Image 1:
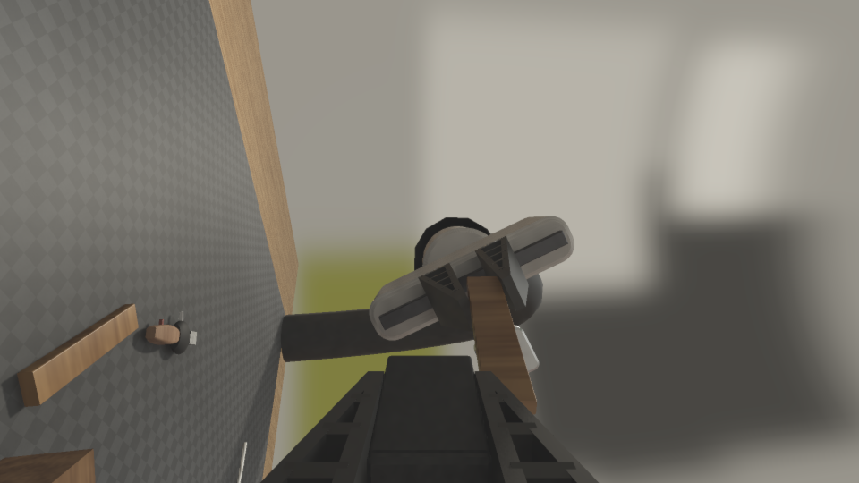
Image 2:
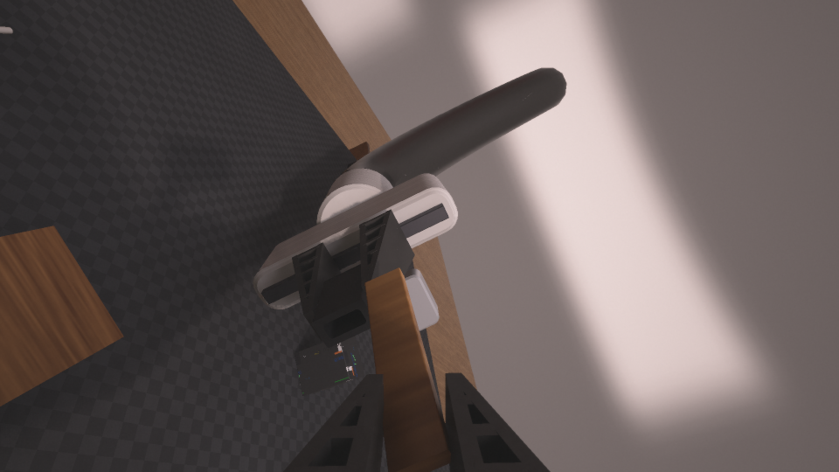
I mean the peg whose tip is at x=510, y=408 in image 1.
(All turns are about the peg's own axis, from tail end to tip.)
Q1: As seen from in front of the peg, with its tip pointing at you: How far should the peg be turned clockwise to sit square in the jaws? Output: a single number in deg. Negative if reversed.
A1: -22

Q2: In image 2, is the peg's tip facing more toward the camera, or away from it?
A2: away

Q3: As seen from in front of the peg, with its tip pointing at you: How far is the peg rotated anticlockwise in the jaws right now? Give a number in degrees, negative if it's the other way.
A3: -22
